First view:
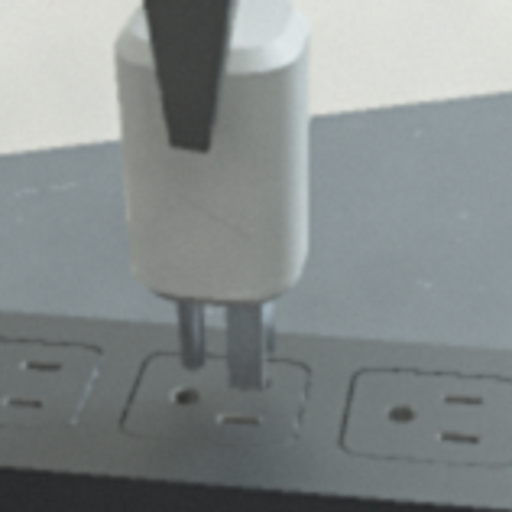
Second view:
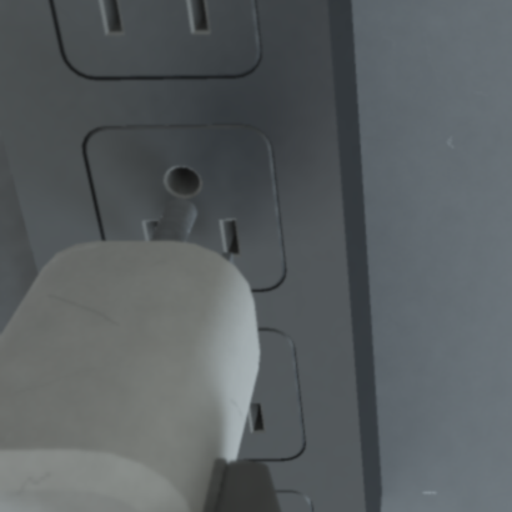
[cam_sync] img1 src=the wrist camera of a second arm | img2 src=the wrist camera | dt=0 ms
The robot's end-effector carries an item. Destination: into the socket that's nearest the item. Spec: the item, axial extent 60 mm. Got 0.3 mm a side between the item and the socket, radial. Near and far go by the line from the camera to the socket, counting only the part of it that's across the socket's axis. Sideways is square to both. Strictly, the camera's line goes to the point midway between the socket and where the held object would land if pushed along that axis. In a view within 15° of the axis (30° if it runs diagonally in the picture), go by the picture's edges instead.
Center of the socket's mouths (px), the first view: [217, 398]
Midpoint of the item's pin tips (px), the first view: [224, 367]
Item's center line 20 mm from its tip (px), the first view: [221, 263]
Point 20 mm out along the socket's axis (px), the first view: [213, 297]
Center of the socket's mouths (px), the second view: [188, 213]
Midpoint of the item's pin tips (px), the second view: [186, 240]
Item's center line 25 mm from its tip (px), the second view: [143, 345]
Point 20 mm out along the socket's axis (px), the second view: [155, 287]
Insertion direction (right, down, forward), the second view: [-0.01, -0.47, 0.88]
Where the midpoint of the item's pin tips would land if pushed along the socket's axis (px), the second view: [195, 220]
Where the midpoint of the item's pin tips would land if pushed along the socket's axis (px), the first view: [225, 395]
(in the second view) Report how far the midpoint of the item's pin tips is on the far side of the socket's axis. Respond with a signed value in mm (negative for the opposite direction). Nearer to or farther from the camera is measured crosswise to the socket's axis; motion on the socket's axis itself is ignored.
0.8
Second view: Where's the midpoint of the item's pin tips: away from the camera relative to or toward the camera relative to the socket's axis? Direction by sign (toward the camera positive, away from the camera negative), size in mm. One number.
-0.8
